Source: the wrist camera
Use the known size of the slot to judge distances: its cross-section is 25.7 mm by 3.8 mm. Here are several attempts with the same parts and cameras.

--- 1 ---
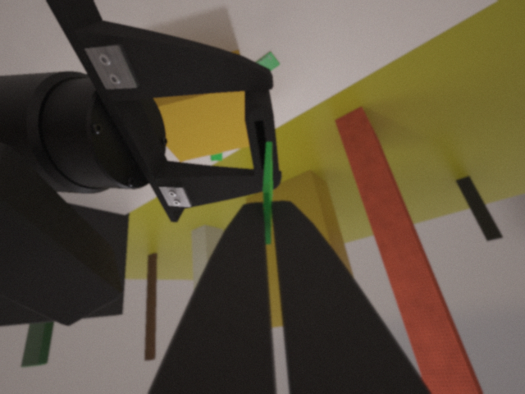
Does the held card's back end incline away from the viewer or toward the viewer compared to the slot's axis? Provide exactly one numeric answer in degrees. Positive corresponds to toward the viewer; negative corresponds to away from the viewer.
+5
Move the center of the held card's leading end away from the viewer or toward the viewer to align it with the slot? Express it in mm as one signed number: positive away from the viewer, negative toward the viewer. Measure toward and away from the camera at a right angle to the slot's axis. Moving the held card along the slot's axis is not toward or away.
-2.4
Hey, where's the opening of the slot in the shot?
[262, 146]

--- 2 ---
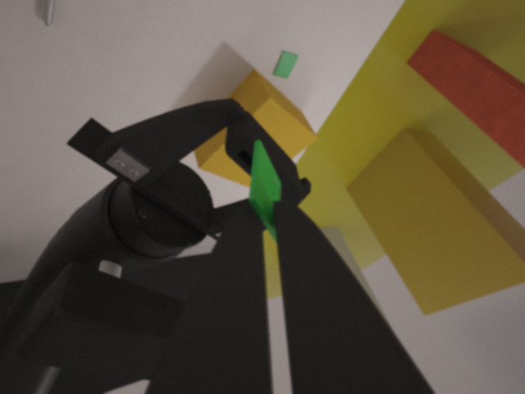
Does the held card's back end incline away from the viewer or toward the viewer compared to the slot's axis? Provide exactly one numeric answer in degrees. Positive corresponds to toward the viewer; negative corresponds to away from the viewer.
-3
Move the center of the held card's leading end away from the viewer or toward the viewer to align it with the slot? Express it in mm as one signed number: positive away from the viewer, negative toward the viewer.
+5.2
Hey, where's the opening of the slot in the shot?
[260, 171]

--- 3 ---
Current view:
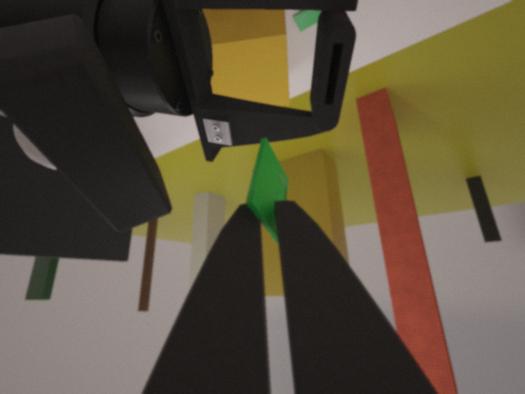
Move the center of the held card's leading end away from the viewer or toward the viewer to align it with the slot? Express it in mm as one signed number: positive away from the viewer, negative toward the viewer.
-15.9
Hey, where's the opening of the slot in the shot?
[333, 76]

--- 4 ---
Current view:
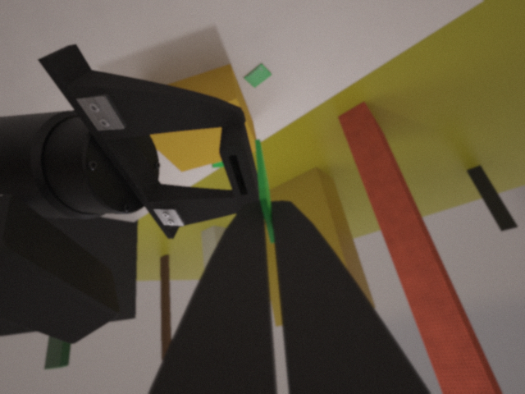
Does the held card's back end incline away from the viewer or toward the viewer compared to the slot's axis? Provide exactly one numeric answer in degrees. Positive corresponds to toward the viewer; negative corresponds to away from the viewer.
-1
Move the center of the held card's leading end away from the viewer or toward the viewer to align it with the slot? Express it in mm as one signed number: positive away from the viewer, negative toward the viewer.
+17.7
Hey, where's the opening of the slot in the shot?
[238, 176]

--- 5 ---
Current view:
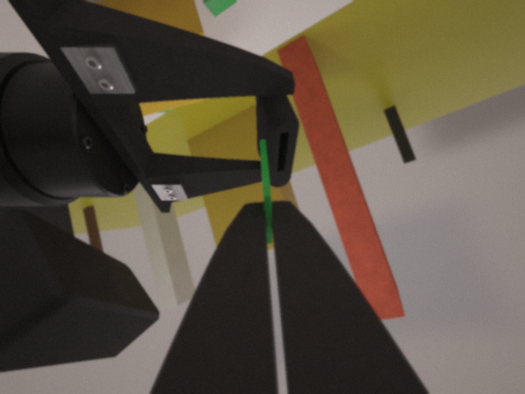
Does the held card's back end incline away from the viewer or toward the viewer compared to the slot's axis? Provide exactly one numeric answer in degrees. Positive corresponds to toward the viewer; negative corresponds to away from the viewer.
+18
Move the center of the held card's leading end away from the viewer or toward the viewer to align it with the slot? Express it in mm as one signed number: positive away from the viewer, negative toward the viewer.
+5.2
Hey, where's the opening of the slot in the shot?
[282, 153]

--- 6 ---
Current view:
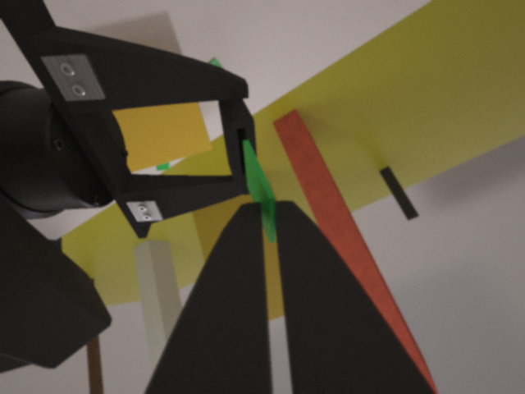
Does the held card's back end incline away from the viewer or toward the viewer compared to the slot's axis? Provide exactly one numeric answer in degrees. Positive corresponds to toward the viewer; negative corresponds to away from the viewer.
-2
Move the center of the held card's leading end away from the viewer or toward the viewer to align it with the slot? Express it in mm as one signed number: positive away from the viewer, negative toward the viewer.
+4.9
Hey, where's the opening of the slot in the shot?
[243, 153]

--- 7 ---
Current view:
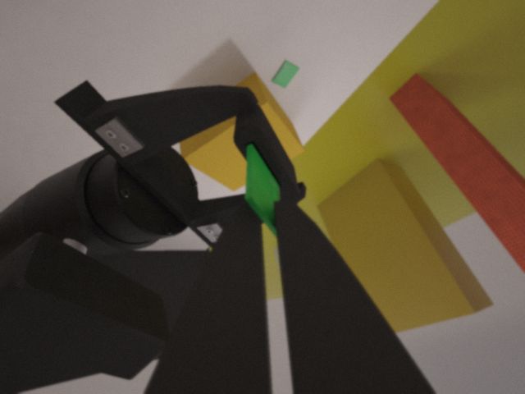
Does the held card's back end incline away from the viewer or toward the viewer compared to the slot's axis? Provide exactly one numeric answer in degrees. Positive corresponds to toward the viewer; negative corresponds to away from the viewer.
0
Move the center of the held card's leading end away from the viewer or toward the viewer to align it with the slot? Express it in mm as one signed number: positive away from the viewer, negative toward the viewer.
+0.3
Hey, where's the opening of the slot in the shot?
[264, 166]

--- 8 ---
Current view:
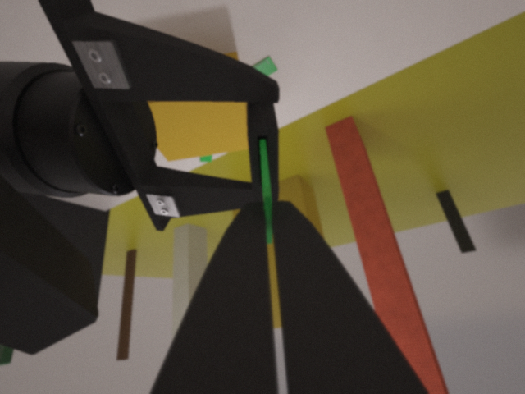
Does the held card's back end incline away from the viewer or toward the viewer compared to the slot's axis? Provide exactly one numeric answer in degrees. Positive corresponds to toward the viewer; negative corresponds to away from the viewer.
0
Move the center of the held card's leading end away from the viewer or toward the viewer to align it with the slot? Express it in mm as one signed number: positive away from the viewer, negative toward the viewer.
0.0
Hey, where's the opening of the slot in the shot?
[263, 163]
